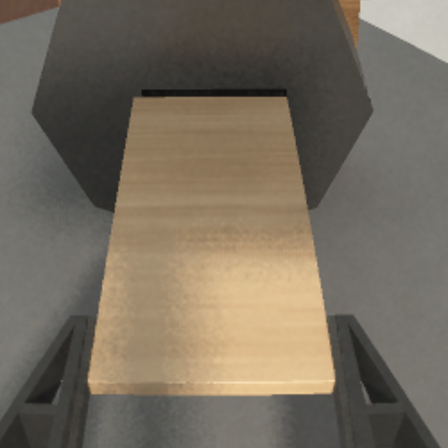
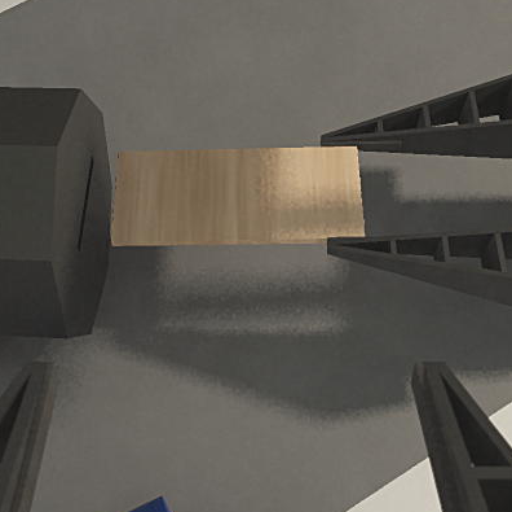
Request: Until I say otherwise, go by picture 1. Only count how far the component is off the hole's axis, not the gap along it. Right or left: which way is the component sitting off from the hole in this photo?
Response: left
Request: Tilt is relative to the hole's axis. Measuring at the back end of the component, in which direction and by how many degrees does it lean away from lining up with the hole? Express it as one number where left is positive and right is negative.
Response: -3.1°
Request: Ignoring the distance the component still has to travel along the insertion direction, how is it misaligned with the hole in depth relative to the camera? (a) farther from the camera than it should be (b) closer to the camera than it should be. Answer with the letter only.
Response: b
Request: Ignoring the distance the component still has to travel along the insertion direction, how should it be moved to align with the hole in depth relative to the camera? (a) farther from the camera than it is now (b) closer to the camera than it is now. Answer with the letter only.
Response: a
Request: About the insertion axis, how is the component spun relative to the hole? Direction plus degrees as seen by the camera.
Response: CW 1.6°
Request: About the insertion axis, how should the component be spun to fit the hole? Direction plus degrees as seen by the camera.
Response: CCW 1.6°
